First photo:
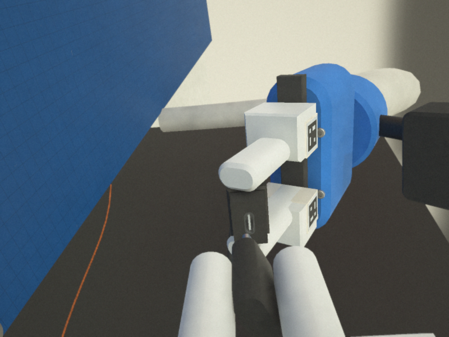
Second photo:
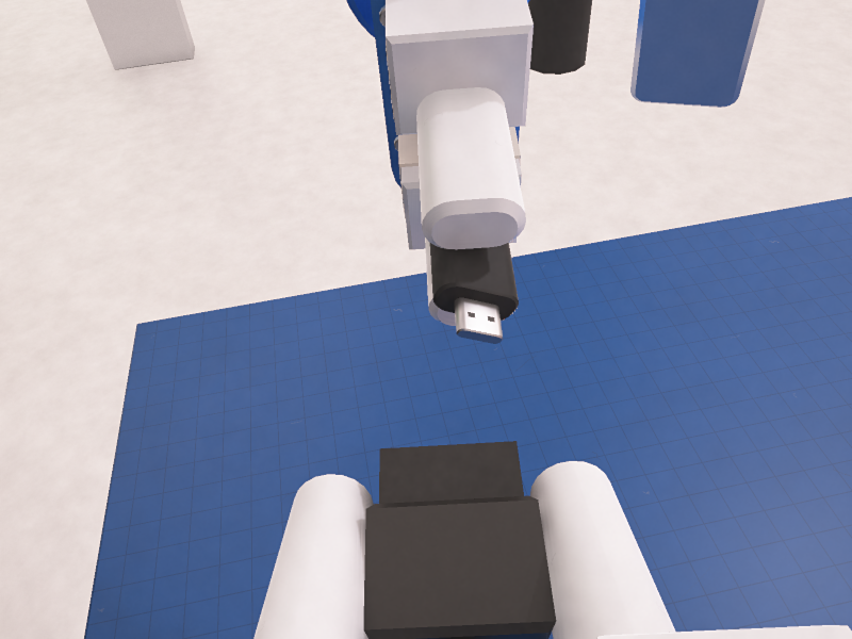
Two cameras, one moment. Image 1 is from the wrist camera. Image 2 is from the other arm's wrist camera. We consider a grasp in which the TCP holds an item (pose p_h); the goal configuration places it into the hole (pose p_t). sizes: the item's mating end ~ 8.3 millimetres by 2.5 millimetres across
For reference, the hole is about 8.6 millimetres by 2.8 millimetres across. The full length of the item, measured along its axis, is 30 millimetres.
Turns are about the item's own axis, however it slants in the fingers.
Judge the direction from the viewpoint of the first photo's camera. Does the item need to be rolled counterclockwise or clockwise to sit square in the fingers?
Clockwise
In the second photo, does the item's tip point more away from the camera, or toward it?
Toward
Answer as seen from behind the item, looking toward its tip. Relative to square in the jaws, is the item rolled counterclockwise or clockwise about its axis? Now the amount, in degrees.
Counterclockwise, 24°
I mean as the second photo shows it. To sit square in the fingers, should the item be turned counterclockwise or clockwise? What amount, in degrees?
Counterclockwise, 24°
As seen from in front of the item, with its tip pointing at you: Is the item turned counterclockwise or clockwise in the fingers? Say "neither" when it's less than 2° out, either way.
Clockwise
